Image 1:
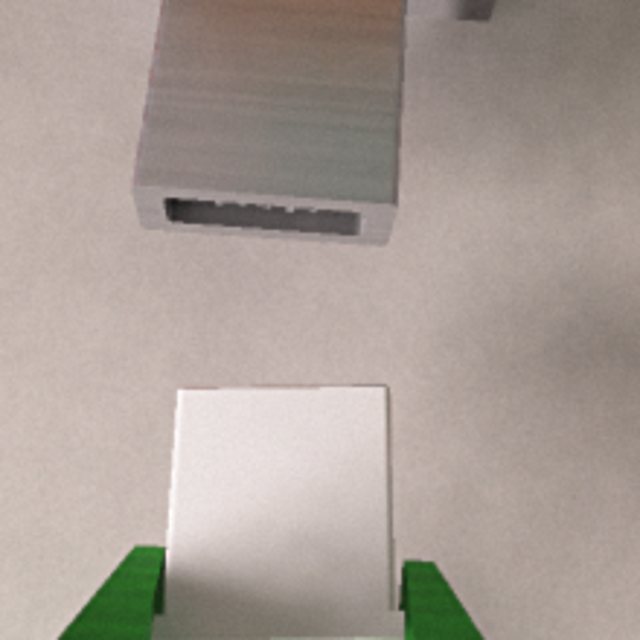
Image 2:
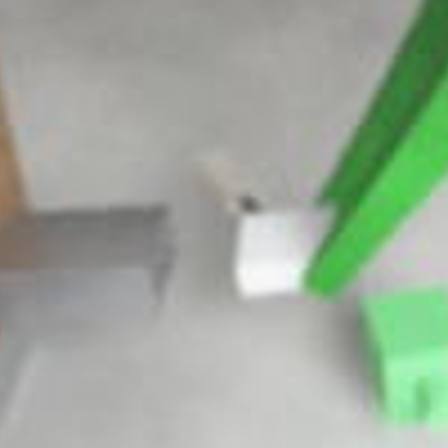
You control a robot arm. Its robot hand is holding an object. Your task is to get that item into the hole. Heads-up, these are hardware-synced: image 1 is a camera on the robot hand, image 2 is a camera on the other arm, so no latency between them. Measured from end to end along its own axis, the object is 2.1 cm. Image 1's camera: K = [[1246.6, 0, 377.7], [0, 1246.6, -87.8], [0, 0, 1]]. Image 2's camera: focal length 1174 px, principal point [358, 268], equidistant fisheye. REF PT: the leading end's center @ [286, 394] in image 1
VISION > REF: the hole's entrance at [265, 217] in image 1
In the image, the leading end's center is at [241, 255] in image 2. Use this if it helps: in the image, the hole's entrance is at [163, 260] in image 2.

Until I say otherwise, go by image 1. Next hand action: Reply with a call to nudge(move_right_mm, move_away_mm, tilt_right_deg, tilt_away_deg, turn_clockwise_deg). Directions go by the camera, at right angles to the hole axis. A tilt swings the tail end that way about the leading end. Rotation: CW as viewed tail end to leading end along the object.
nudge(-3.8, -1.8, -4, 2, 4)

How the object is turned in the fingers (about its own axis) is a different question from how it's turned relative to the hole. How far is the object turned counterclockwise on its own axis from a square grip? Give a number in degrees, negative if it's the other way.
+4
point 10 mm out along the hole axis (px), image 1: [255, 314]
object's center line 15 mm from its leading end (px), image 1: [281, 564]
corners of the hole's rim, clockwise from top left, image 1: [162, 197], [366, 212], [361, 236], [167, 222]
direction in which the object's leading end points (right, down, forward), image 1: [-0.02, -0.82, 0.57]
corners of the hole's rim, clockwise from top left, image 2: [169, 220], [174, 249], [158, 301], [152, 272]
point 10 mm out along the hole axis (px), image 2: [207, 258]
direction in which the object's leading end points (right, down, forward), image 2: [-0.99, 0.10, 0.04]
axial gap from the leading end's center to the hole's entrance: 17.0 mm
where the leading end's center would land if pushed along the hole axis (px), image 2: [167, 257]
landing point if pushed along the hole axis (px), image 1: [300, 225]

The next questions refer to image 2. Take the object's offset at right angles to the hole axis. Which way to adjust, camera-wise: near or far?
Near.

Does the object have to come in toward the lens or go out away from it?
in

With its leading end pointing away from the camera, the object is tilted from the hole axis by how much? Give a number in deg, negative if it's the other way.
-2

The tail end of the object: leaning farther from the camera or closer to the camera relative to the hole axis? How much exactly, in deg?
2° farther
